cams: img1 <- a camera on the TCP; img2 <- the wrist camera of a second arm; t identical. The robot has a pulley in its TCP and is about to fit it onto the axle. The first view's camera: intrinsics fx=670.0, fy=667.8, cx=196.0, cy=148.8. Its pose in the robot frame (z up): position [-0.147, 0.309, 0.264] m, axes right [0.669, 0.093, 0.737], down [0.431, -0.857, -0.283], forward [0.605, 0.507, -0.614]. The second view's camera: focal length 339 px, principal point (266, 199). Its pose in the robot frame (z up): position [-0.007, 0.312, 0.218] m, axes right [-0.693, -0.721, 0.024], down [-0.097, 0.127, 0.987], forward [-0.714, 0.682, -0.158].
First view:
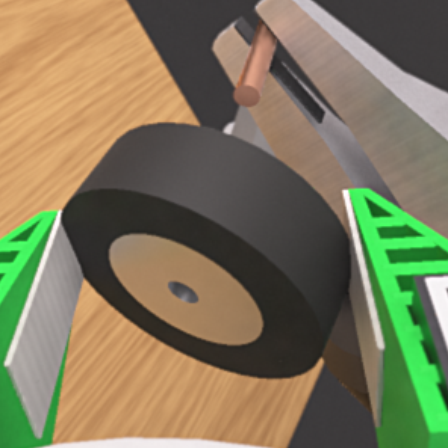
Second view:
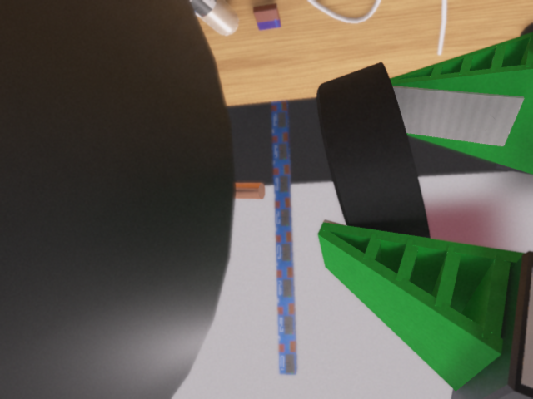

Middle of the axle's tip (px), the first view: (246, 96)
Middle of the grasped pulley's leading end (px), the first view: (224, 221)
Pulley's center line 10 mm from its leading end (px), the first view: (195, 271)
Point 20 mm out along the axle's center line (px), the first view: (223, 169)
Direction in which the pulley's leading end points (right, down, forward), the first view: [0.45, -0.67, 0.59]
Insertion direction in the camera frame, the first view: [0.24, -0.62, 0.75]
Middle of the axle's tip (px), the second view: (262, 191)
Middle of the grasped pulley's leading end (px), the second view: (343, 173)
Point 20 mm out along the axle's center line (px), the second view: (332, 192)
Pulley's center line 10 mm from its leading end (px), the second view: (386, 161)
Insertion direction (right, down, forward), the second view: [-0.91, -0.02, 0.41]
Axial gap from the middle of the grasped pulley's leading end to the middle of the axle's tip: 24 mm
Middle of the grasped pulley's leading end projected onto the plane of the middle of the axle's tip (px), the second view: (252, 174)
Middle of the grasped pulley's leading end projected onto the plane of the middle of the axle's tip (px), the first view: (251, 130)

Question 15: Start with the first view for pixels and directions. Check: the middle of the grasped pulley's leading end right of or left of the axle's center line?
Right

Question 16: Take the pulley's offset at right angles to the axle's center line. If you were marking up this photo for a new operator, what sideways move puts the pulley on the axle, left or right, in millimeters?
Left, 3 mm

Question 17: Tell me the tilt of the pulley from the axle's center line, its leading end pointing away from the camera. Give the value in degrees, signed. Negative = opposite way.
-11

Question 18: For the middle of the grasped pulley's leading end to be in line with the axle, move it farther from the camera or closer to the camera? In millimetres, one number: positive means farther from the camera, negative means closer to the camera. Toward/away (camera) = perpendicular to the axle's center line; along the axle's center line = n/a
-7

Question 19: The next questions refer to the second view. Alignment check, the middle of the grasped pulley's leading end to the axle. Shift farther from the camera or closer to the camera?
Farther

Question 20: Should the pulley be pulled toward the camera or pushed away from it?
pushed

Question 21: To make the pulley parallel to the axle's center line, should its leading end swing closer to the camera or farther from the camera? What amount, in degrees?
Farther, 5 degrees

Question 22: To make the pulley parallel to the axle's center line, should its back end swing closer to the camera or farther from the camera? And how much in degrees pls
Closer, 5 degrees

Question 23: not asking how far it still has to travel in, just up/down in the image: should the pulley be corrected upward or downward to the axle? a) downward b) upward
a
